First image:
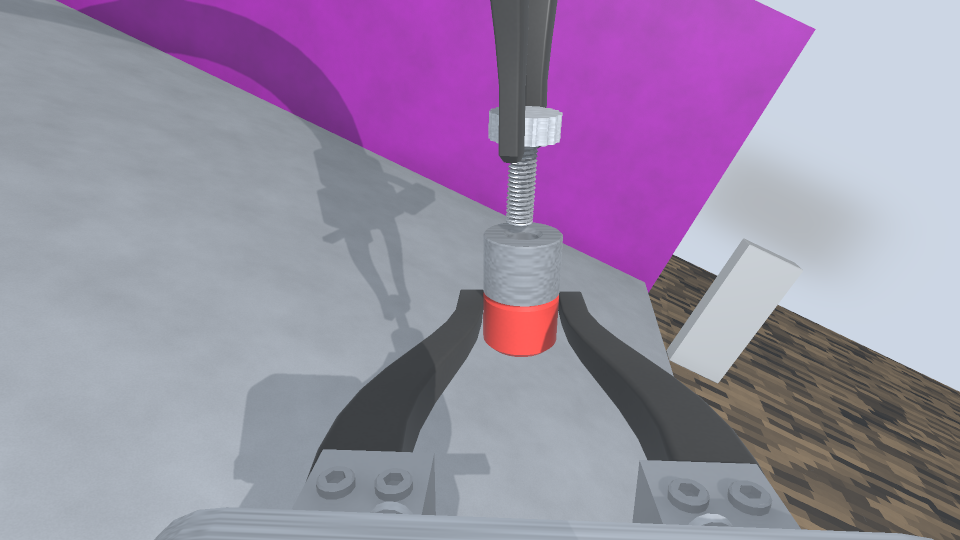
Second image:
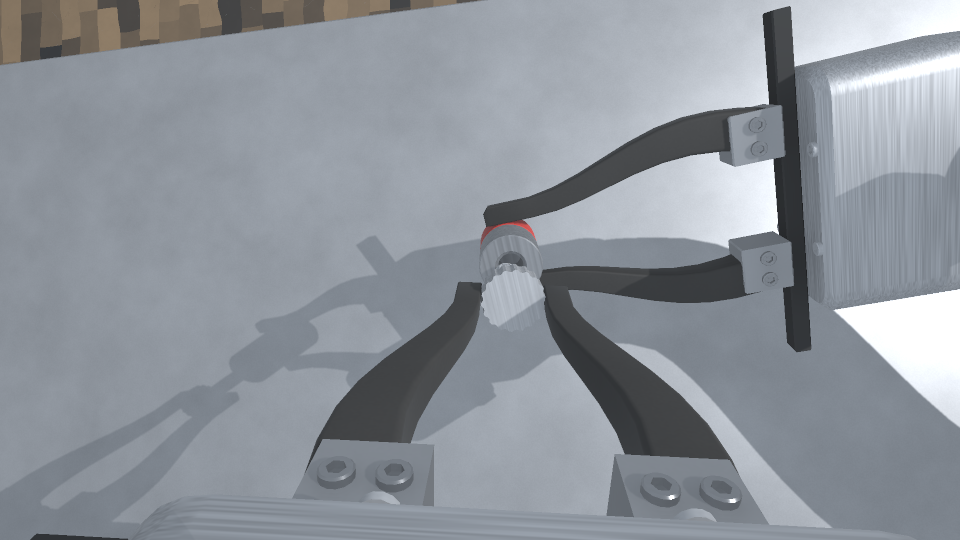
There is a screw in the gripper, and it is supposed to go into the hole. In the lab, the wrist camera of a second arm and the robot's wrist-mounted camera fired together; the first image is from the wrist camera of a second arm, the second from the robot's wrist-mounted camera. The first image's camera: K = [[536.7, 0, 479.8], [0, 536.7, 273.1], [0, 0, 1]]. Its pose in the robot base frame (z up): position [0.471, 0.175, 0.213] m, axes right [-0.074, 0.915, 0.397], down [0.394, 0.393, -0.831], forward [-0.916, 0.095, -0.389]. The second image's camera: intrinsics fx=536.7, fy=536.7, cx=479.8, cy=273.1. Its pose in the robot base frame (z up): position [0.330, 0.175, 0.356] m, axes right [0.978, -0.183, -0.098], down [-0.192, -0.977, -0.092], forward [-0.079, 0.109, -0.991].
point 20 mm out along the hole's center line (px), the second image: (513, 284)
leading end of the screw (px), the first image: (519, 221)
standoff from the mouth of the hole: 3 mm
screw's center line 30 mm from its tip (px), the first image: (525, 114)
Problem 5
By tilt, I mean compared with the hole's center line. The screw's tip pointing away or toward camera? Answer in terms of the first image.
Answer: away
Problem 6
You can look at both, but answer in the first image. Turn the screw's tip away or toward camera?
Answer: toward
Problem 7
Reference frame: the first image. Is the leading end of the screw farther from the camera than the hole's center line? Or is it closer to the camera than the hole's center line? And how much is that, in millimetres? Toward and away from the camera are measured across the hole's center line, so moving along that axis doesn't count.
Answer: farther, 2 mm
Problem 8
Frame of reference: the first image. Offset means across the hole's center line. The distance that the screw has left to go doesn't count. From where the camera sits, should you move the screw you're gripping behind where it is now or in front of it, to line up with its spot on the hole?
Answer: In front
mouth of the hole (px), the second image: (511, 266)
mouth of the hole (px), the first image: (523, 233)
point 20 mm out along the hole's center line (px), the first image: (525, 163)
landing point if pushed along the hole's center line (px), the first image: (519, 230)
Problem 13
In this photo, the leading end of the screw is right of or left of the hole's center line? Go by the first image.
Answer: left
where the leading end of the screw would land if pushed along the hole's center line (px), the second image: (505, 270)
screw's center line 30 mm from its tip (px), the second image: (513, 300)
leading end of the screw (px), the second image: (505, 273)
